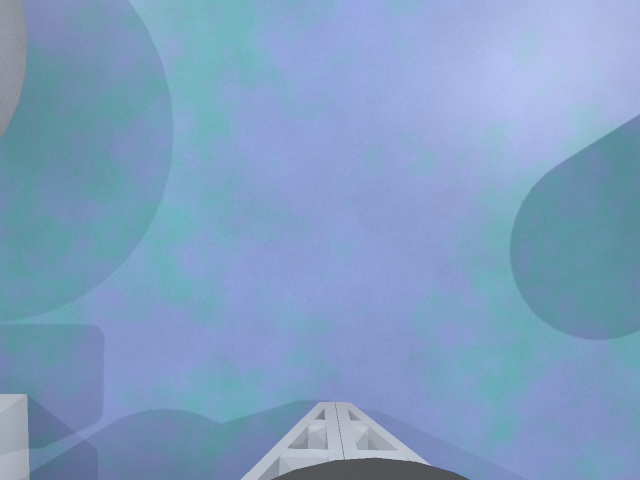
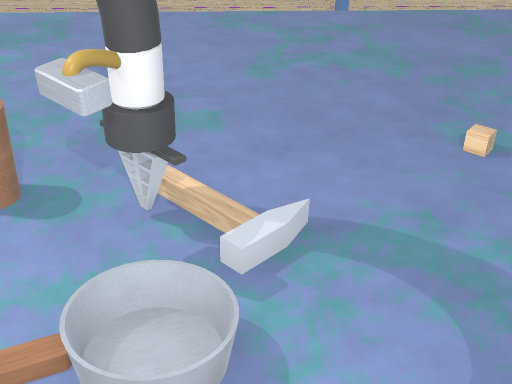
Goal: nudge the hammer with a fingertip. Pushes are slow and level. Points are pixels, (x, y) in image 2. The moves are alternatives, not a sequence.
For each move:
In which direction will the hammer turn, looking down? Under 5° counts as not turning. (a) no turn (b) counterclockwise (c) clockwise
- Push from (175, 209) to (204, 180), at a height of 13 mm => c
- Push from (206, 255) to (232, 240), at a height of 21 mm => a
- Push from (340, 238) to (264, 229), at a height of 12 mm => b
